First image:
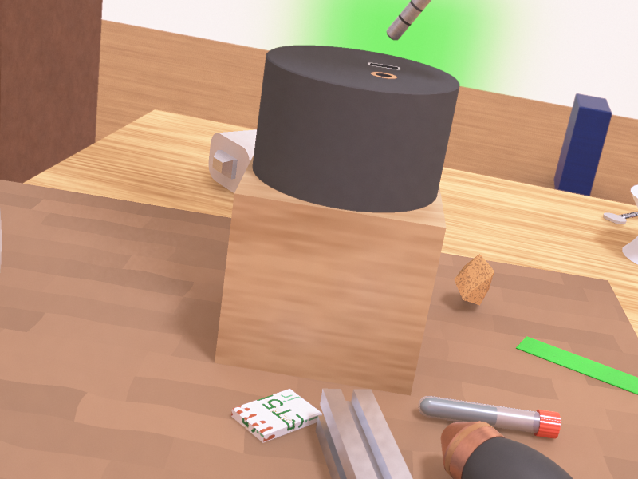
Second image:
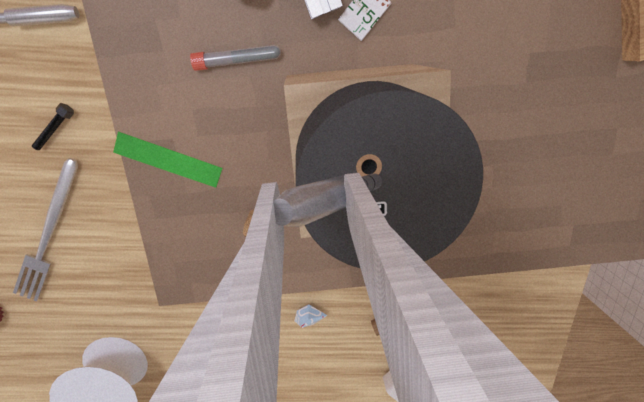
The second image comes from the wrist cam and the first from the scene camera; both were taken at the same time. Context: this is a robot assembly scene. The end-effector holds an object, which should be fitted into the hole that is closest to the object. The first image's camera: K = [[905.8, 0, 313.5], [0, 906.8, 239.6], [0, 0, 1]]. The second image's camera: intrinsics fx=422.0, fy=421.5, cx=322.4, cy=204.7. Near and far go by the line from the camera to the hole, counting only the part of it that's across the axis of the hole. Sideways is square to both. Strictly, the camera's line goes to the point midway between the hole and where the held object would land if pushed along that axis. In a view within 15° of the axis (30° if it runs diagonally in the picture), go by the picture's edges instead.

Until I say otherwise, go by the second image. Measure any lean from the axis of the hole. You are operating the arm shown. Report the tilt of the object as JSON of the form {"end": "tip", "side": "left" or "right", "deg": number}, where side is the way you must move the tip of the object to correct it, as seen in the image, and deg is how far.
{"end": "tip", "side": "left", "deg": 19.7}

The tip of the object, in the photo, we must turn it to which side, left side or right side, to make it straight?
left

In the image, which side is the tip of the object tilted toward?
Right

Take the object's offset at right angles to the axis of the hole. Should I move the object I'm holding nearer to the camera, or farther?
I should move it nearer.

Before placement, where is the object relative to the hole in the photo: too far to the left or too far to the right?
It's too far to the left.

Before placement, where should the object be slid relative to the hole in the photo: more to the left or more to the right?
It should be slid more to the right.

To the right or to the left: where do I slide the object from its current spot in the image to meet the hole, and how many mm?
To the right, 1 mm

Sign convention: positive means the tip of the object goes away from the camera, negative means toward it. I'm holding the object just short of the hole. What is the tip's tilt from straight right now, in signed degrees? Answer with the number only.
25.0
